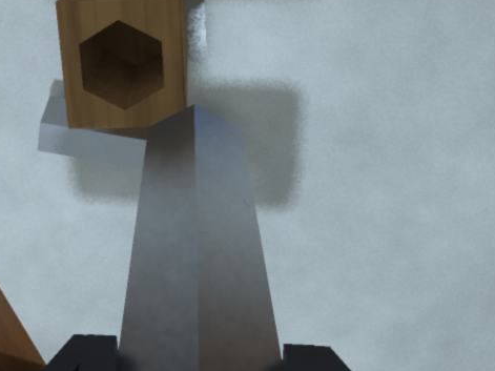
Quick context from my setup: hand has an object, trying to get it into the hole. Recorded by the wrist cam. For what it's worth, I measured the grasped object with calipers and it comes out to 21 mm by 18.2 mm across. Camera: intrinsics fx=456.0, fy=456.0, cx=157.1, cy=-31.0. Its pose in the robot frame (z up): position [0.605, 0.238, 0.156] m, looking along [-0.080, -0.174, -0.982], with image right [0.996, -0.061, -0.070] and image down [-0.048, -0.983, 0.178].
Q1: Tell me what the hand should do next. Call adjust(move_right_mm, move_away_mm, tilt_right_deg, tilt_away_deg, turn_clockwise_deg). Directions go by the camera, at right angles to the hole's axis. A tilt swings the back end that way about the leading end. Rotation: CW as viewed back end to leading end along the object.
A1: adjust(-17.9, -9.8, -1, -7, -2)
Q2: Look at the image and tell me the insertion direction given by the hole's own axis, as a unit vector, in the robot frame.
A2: [0.00, 0.00, -1.00]
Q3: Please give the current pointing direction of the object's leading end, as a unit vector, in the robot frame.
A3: [0.00, 0.13, -0.99]
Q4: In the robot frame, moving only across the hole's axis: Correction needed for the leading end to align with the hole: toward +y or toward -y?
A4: +y
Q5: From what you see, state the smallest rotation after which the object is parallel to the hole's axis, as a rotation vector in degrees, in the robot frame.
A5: [-7, 0, 0]
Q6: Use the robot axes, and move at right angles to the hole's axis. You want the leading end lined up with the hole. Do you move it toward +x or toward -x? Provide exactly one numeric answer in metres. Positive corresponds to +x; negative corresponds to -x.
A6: -0.015
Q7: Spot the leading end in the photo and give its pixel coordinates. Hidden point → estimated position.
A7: [194, 149]
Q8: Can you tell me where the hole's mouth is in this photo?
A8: [121, 65]
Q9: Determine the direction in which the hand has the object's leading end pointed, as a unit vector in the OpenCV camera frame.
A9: [0.07, -0.30, 0.95]
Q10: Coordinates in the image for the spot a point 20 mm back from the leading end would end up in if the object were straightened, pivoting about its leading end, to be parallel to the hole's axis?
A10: [196, 222]
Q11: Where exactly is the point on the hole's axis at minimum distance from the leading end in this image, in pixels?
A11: [112, 89]
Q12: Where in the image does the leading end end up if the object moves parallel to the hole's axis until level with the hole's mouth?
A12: [194, 119]
